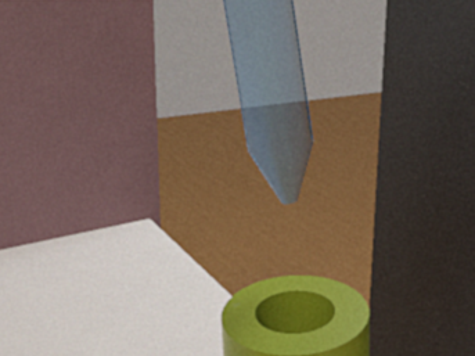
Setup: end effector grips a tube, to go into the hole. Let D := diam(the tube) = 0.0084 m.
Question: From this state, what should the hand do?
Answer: Tilt the tube's tail end 7 deg right and 2 deg towards the camera, pivoting on its leading end. Move the tube 12.2 mm towards the camera. Then push it straight in.
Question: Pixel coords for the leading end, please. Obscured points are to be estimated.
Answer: (289, 201)
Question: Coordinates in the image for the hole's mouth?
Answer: (295, 310)
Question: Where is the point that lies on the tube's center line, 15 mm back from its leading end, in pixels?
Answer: (272, 88)
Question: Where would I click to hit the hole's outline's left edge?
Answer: (254, 312)
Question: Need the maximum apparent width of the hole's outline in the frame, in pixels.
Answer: 81
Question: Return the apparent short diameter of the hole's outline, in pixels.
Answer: 43
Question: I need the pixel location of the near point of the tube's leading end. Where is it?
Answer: (289, 203)
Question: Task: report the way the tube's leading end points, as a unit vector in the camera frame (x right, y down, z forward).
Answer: [0.14, 0.97, 0.21]
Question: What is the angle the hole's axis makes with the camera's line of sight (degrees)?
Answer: 59
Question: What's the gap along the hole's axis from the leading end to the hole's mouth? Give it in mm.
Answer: 8.7 mm
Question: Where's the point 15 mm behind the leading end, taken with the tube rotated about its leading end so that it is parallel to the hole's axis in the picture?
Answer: (286, 88)
